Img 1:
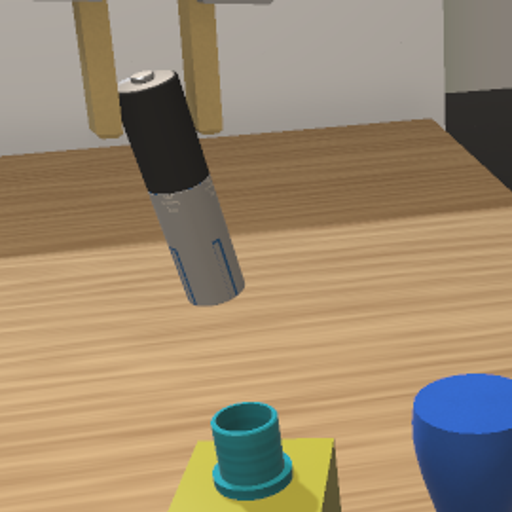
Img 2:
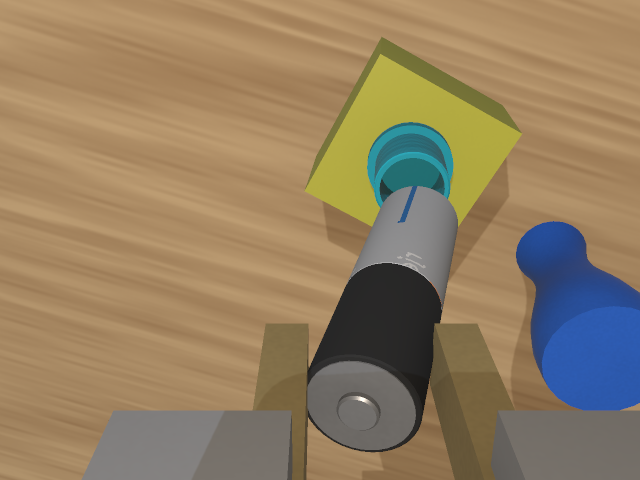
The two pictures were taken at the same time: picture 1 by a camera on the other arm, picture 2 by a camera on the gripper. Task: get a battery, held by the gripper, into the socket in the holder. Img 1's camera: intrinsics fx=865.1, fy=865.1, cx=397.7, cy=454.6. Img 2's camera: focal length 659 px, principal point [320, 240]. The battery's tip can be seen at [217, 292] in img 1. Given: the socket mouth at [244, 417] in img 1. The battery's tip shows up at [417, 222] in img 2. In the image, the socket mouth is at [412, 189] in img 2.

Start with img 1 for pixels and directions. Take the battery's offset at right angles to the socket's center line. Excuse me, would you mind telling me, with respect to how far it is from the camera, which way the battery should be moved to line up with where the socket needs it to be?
Nearer the camera

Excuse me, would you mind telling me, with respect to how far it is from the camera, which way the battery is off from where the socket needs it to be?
Too far from the camera

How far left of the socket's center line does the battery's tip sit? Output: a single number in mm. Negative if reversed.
2

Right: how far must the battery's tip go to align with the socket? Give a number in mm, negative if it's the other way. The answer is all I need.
2

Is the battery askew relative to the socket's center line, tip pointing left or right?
right

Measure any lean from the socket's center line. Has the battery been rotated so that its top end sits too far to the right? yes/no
no

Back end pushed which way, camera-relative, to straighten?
Away from the camera.
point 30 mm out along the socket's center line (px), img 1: [226, 309]
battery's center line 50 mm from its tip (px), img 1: [143, 80]
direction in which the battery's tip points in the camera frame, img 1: [0.17, 0.76, 0.63]
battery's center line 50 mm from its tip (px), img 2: [359, 407]
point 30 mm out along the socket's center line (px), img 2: [417, 244]
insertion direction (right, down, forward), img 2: [0.09, -0.41, 0.91]
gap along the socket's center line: 32 mm
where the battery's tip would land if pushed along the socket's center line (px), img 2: [412, 165]
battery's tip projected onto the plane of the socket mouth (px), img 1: [236, 408]
